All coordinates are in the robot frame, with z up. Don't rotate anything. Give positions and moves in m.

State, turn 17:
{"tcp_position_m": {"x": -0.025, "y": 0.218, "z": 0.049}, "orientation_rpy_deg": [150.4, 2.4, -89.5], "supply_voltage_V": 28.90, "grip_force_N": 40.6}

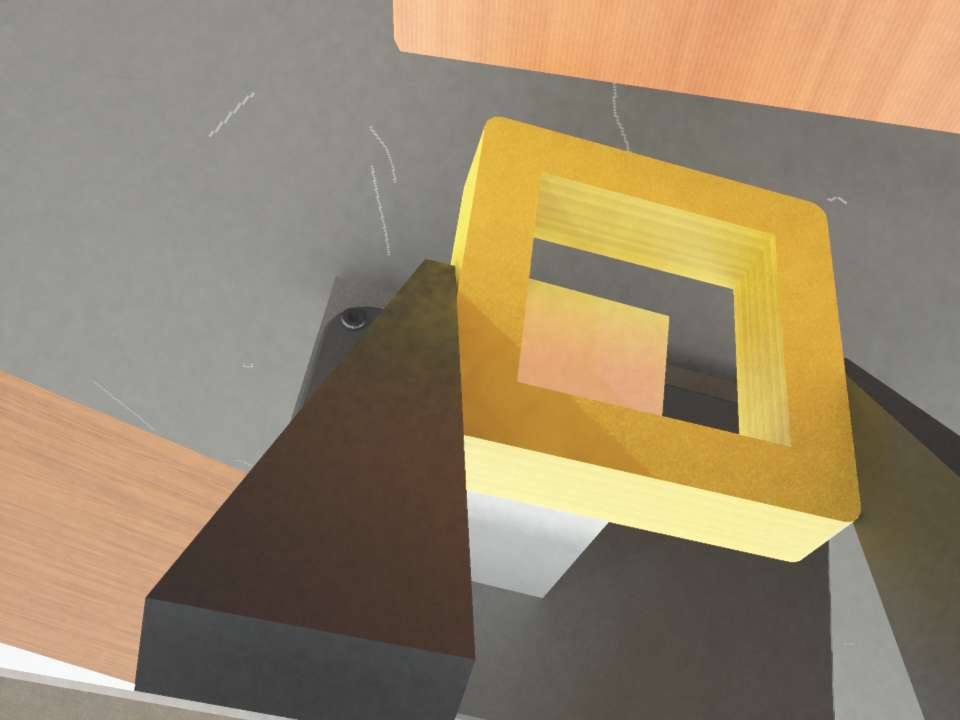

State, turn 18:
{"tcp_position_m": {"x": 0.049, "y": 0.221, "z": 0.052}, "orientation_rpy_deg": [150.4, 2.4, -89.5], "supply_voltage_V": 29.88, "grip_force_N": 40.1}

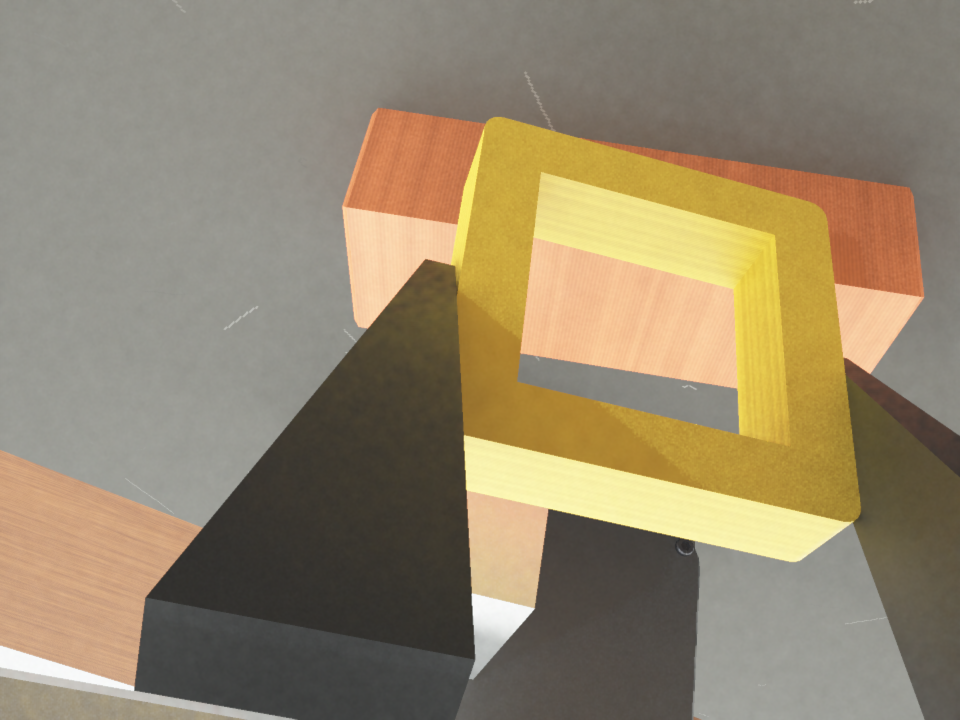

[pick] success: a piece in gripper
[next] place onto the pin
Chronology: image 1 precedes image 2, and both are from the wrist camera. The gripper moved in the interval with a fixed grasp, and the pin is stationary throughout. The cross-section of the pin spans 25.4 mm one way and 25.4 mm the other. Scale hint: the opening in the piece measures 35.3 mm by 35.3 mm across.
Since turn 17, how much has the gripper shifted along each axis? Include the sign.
{"x": 0.074, "y": 0.003, "z": 0.003}
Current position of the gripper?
{"x": 0.049, "y": 0.221, "z": 0.052}
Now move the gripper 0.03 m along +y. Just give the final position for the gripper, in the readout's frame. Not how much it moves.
{"x": 0.049, "y": 0.251, "z": 0.052}
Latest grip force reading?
40.1 N
